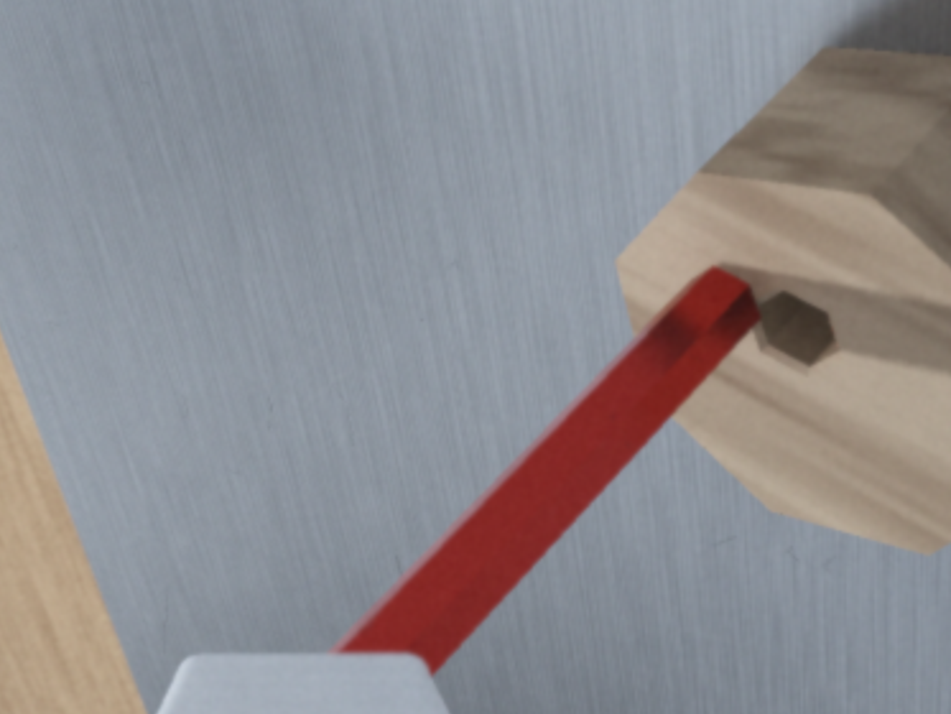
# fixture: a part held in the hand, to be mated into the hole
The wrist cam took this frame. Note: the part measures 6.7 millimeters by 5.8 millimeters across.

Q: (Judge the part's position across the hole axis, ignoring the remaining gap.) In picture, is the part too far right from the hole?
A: No
